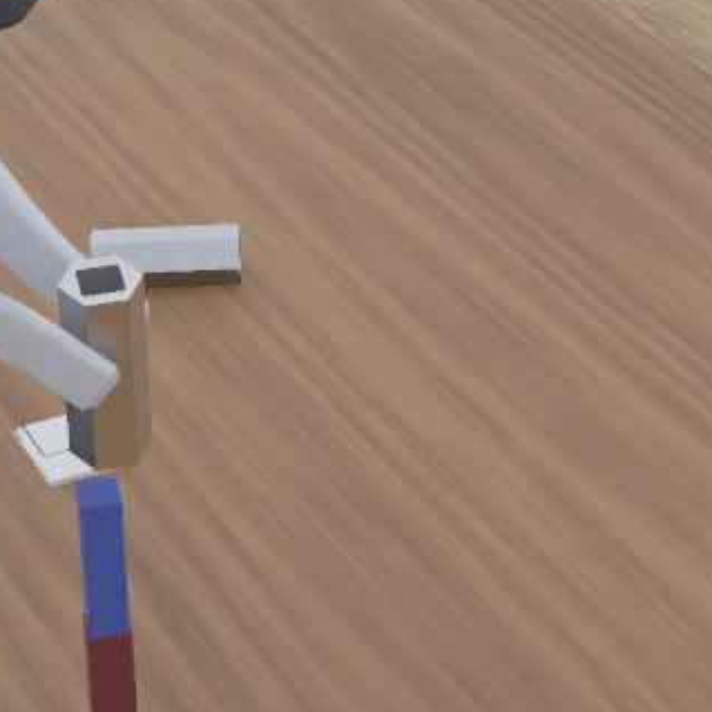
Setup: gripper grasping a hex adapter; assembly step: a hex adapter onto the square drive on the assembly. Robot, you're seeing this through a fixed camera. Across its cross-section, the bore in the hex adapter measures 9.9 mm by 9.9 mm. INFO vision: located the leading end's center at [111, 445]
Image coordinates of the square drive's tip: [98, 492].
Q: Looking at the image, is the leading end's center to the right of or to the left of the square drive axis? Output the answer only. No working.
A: Right

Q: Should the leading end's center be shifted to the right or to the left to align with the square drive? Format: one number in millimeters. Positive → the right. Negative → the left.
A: -3.6

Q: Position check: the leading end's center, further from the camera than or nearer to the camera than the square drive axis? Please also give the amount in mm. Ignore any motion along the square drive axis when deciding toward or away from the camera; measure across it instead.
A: 0.7 mm further

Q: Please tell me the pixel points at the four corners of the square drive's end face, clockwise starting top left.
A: [74, 482], [115, 475], [122, 502], [81, 509]

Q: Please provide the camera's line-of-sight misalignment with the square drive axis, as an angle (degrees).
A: 49.2

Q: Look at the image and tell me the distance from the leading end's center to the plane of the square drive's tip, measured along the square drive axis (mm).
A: 12.9

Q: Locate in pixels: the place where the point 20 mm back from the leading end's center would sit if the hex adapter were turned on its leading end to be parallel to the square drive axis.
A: [106, 376]

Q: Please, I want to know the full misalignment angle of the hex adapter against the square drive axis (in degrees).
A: 0.0
